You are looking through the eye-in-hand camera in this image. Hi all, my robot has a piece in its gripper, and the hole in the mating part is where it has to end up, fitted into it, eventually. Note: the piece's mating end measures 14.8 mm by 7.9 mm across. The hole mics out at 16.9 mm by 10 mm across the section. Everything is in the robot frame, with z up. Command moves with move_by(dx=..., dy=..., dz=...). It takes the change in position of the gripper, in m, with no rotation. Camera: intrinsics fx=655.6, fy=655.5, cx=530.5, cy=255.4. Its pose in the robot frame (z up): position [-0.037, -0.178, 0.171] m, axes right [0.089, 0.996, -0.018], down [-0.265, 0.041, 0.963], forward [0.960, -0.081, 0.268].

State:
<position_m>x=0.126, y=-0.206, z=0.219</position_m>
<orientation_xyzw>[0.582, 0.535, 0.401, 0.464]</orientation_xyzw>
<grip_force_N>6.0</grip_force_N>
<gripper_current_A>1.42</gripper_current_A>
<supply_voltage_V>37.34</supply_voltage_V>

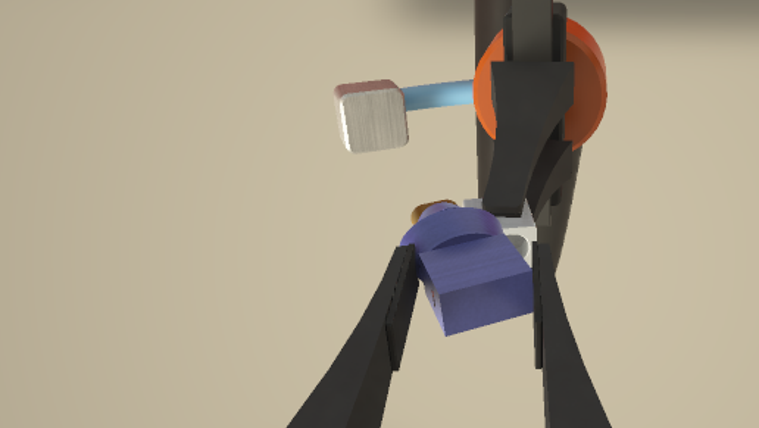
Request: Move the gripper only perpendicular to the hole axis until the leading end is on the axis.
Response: move_by(dx=0.009, dy=0.020, dz=0.014)
